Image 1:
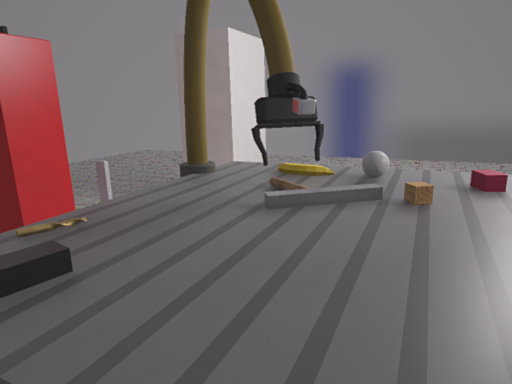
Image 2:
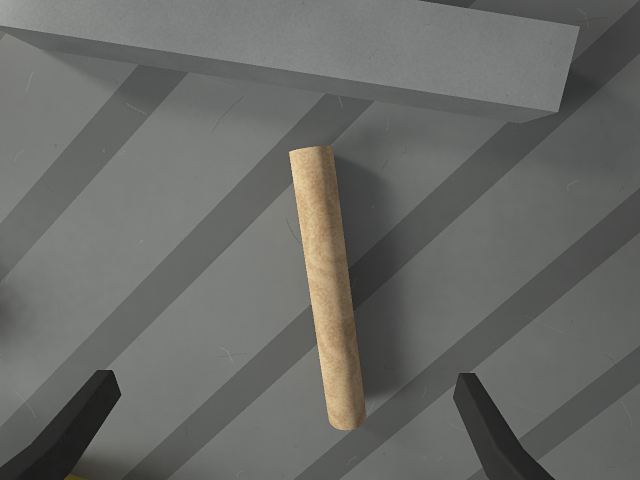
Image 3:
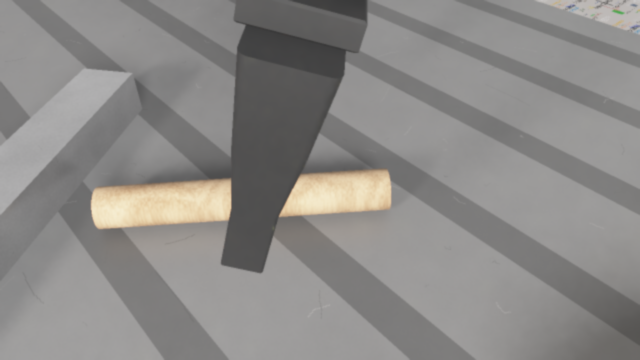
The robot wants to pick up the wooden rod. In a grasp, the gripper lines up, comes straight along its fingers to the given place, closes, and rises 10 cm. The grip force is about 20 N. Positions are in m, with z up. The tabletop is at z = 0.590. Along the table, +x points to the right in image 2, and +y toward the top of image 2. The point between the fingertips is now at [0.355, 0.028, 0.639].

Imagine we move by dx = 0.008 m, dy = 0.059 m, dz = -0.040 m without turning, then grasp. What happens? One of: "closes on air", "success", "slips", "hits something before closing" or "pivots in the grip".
success

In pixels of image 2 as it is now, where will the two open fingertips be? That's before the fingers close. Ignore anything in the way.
[183, 186] and [444, 188]

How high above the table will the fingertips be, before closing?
0.009 m
